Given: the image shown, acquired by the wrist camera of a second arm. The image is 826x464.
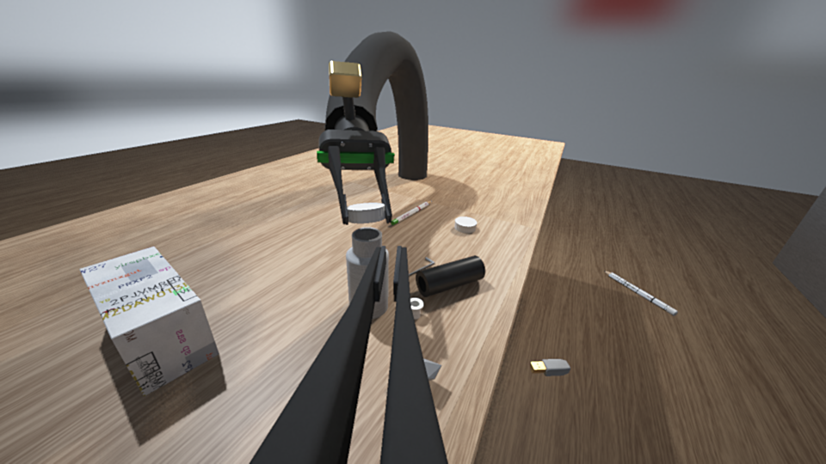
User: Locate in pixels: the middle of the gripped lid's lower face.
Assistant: (366, 219)

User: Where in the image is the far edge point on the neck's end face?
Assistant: (366, 227)

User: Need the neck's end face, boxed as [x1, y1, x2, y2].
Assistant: [352, 227, 381, 241]

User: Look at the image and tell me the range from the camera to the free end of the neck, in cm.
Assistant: 33.5 cm

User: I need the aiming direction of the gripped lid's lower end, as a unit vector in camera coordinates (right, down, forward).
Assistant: [0.05, 0.96, 0.26]

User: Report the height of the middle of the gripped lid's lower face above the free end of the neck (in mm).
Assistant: 17.0

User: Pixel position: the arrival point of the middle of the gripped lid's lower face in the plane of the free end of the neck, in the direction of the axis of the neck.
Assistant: (367, 233)

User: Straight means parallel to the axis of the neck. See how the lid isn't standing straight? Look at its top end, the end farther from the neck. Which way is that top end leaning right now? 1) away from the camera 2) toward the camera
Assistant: 1

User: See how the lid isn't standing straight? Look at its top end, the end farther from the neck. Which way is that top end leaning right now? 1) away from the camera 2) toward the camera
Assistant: 1
